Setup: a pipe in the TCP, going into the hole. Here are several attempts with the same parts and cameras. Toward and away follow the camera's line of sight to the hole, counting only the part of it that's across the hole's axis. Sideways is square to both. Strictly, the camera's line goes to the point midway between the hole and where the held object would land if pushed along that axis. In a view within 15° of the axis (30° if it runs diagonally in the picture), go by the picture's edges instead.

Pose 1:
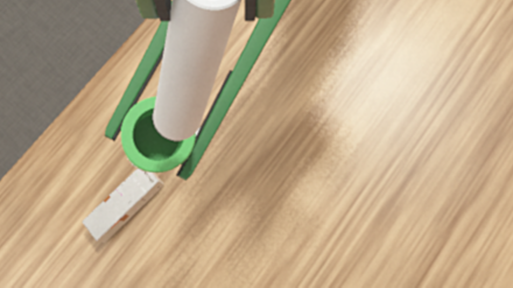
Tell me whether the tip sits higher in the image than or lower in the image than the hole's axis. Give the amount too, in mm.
2.6 mm higher
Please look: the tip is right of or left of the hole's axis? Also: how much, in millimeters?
3.8 mm right
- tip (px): (177, 117)
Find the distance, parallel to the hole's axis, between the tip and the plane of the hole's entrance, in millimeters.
Unclear from nearly end-on: roughly 16 to 37 mm. A look from the side would help.

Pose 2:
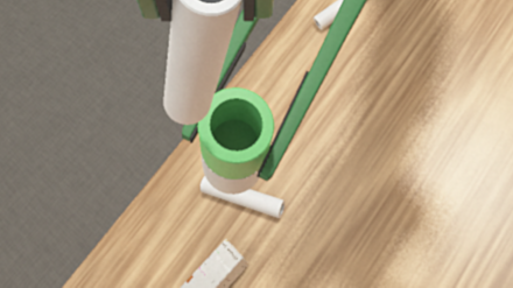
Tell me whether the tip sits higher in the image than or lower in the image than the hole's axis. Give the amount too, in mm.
1.0 mm higher
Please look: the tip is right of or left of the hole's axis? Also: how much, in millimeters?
13.3 mm left
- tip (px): (187, 101)
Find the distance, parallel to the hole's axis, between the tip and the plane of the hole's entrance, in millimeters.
Unclear from nearly end-on: roughly 9 to 28 mm. A look from the side would help.

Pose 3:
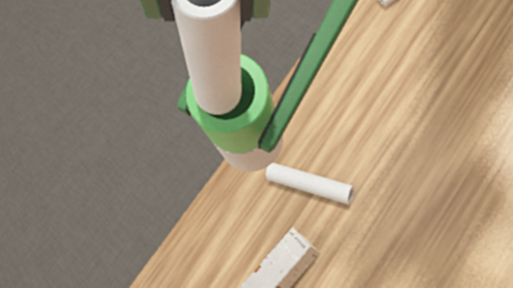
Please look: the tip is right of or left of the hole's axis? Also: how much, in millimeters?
2.1 mm left
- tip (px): (217, 91)
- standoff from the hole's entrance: 1.0 mm

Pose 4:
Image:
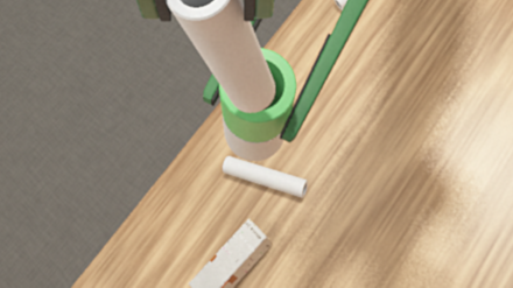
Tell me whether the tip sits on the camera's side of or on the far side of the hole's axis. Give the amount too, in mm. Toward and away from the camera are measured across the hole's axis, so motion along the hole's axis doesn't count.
5.4 mm to the camera's side
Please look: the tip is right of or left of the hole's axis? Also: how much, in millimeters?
1.6 mm left
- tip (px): (251, 89)
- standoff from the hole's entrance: 12.1 mm

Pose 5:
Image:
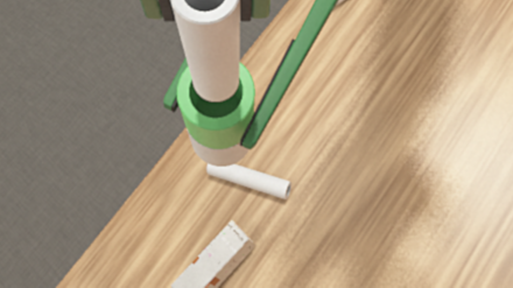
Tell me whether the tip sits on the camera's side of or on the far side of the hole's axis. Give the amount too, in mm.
0.2 mm to the far side
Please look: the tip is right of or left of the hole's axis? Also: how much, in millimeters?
0.5 mm right
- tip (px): (216, 78)
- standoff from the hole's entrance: 10.6 mm

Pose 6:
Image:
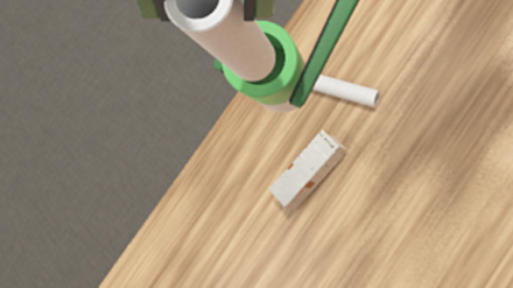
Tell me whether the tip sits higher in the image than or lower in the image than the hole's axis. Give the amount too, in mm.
1.9 mm lower
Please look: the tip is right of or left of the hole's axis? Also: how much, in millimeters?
0.1 mm right
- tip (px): (252, 57)
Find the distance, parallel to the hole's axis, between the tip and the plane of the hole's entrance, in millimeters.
Unclear from nearly end-on: roughly 2 to 21 mm. A look from the side would help.

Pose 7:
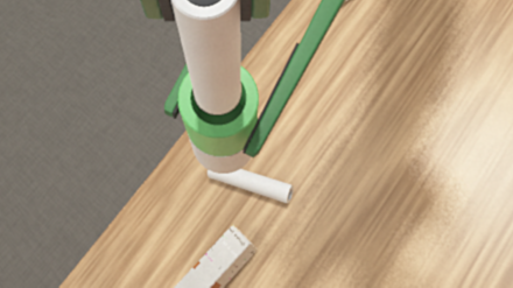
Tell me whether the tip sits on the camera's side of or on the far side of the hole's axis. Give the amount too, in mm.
0.0 mm
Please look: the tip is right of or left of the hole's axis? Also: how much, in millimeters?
0.0 mm
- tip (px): (217, 91)
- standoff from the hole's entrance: 5.8 mm

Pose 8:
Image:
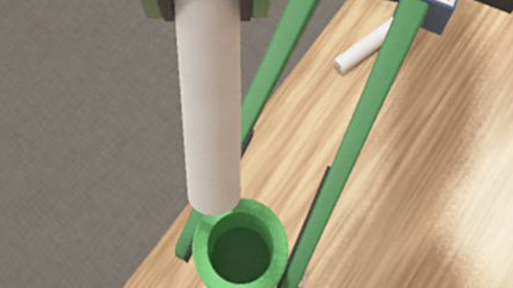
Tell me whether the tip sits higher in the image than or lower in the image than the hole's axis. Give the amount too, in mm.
11.5 mm higher
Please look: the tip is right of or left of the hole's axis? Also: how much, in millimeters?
6.0 mm left
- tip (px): (214, 192)
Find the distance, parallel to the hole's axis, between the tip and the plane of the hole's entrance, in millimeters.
Unclear from nearly end-on: roughly 0 to 11 mm. A look from the side would help.
